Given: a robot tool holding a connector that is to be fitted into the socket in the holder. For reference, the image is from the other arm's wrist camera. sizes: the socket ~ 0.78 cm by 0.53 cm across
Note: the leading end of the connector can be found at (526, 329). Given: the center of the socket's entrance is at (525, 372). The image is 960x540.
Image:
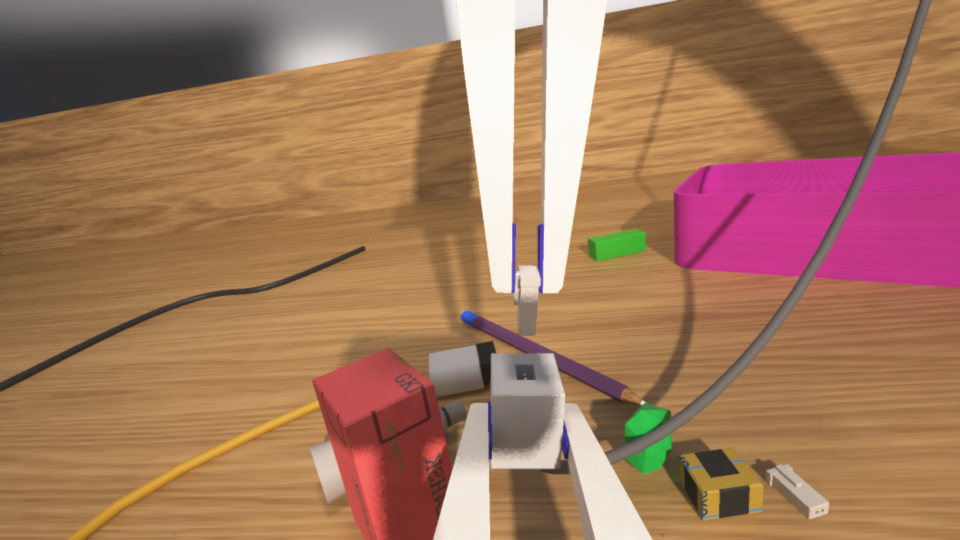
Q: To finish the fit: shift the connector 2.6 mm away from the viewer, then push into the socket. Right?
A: Not yet. That move goes the wrong way. Tilt the connector's back end 4 degrees away from the viewer, pivoting on its tip. Move the connector 2.6 mm toward the viewer. Then guide it straight in.
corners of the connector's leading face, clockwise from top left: (517, 322), (533, 323), (535, 336), (518, 336)
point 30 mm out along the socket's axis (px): (528, 270)
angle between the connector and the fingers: 22 degrees
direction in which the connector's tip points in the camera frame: [-0.01, 0.91, 0.40]
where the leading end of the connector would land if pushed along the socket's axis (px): (524, 367)
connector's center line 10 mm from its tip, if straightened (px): (527, 296)
